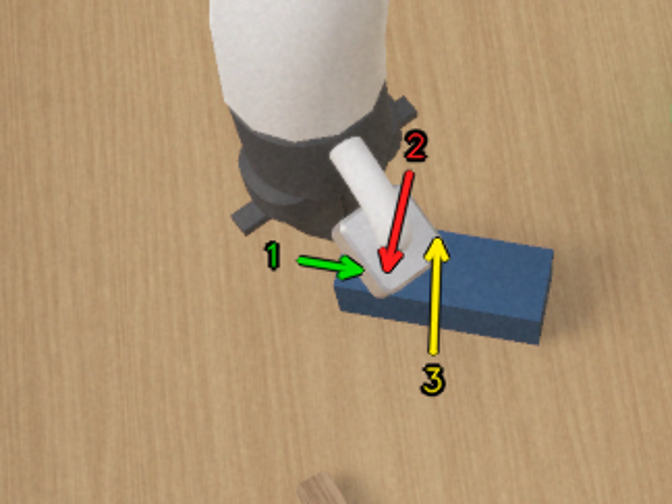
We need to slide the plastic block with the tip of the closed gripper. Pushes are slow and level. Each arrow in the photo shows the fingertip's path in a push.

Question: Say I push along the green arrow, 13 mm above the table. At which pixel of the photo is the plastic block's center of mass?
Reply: (445, 280)

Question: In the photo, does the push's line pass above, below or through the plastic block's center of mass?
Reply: Through it

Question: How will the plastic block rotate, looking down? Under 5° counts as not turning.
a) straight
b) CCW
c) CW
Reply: a
